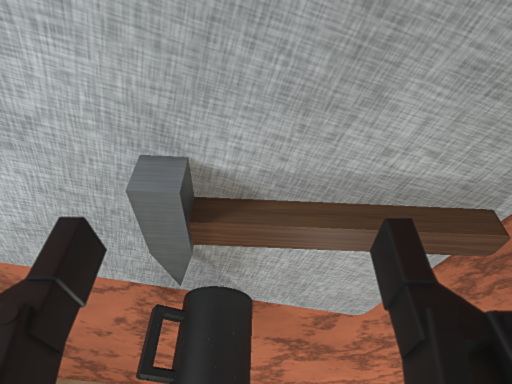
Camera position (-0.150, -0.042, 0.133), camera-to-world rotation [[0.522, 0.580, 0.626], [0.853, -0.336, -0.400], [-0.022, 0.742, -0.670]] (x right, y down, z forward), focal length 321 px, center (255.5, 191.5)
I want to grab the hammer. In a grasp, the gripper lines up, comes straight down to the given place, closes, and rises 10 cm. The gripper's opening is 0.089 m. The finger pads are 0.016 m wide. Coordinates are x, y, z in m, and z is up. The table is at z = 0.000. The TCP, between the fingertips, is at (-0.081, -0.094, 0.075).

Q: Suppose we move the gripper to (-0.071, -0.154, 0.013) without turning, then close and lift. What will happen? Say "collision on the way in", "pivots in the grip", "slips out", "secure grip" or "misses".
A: secure grip

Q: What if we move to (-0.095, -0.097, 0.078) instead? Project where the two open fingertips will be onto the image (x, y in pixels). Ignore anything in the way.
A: (49, 222) and (352, 224)

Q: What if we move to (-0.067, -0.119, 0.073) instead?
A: (87, 268) and (318, 269)

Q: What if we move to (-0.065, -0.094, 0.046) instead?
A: (154, 194) and (370, 194)
